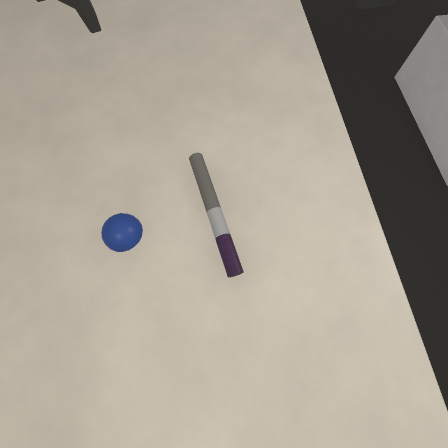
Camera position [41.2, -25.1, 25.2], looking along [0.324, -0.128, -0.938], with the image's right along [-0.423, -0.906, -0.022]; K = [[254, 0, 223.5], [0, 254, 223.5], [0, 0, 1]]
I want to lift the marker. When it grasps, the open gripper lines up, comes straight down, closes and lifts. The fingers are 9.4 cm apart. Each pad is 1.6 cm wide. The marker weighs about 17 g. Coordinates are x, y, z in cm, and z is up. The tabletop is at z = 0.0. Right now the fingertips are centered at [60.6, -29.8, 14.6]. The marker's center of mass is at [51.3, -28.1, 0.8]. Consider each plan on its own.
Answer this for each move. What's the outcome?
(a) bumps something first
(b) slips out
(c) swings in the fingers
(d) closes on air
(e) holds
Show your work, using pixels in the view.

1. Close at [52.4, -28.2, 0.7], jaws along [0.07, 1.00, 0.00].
Open fingertips: [168, 218] and [251, 188]
Their height above the table: 0.7 cm
Way in: clear.
The fingers overlap it by 0.9 cm from their tips.
Width at the pads: 1.6 cm
Once gripped, the pads press on it head-on.
Weight: about 17 g
Center of mass: [214, 211], 1.0 cm horizontally from the middle of where it's gripped
The pads can hold that.
Answer: e

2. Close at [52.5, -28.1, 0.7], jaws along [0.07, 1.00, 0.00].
Open fingertips: [167, 218] and [250, 188]
Their height above the table: 0.7 cm
Way in: clear.
The fingers overlap it by 0.9 cm from their tips.
Width at the pads: 1.6 cm
Once gripped, the pads press on it head-on.
Weight: about 17 g
Center of mass: [214, 211], 1.1 cm horizontally from the middle of where it's gripped
The pads can hold that.
Answer: e

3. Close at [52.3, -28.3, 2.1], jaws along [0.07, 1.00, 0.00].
Open fingertips: [166, 213] and [253, 182]
Their height above the table: 2.1 cm
Way in: clear.
Between the pads: nothing. They close 0.5 cm short of it.
Answer: d

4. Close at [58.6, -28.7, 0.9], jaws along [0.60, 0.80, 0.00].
Open fingertips: [153, 149] and [232, 162]
Their height above the table: 0.9 cm
Way in: clear.
The fingers overlap it by 0.7 cm from their tips.
They meet a corner or a slope.
That's too steep for friction to hold.
Answer: b

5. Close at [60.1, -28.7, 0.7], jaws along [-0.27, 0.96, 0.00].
Open fingertips: [155, 170] and [219, 125]
Their height above the table: 0.7 cm
Way in: clear.
Between the pads: nothing. They close 0.7 cm to the side of it.
Answer: d

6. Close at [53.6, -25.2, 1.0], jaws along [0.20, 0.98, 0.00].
Open fingertips: [135, 213] and [223, 194]
Their height above the table: 1.0 cm
Way in: a finger hits the dome at [127, 219].
Answer: a
